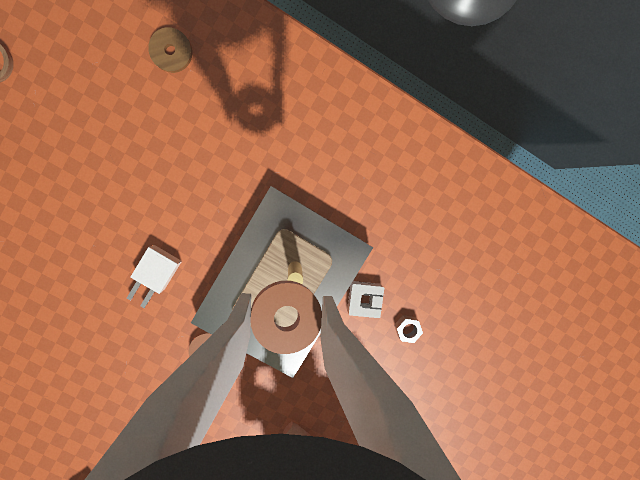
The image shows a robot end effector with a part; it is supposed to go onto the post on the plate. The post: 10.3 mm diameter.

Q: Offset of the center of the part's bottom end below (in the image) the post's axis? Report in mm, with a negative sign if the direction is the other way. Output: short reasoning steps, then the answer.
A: Leading end at [285, 314], post at [295, 280]
Gap along the axis ≈ 85.8 mm
Pushed straight on, it lands at [287, 273]
Its miss has a component of 6.7 px up in the image
Scale that way ≈ 1.49 px/mm
Offset = 6.7 / 1.49 = 4.5 mm
Final answer: -4.5

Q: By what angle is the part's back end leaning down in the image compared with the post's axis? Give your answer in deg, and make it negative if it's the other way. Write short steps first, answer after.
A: Leading end at [285, 314]
10 mm back along its center line: [287, 320]
If it were straight, that would be at [284, 321]
The difference has a component of 1.7 px up in the image
At about 2.27 px/mm, that's 1.7 / 2.27 = 0.7 mm
Its back end leans asin(0.7 / 10) = 4° that way, so its leading end points down in the image
Final answer: -4

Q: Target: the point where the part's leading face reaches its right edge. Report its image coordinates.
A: [319, 312]

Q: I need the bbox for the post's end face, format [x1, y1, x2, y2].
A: [287, 272, 303, 287]

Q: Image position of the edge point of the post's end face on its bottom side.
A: [295, 287]

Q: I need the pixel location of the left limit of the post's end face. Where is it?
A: [287, 280]

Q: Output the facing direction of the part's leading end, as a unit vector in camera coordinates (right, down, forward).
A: [-0.18, -0.06, 0.98]

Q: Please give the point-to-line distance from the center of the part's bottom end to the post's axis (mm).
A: 6.9
